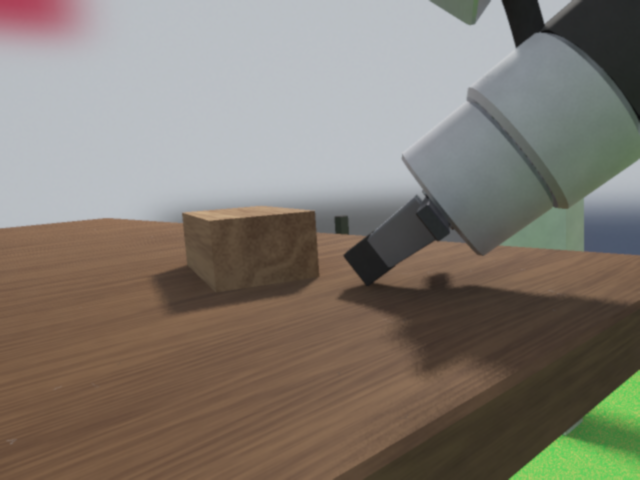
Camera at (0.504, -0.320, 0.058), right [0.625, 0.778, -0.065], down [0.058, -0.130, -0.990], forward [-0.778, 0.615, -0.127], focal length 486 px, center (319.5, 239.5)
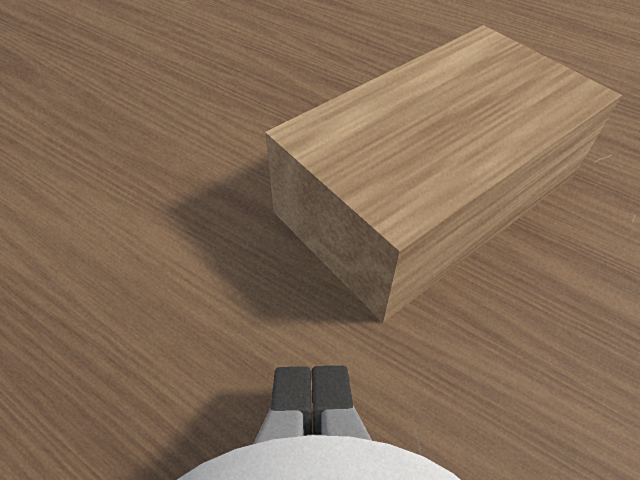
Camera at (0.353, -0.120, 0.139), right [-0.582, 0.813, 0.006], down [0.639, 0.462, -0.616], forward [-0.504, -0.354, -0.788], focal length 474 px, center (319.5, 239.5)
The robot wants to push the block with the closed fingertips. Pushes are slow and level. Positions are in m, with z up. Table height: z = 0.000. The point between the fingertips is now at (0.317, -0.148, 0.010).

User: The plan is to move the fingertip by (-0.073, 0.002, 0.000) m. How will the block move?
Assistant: It slides, and turns counterclockwise by about 10° (seen from above).
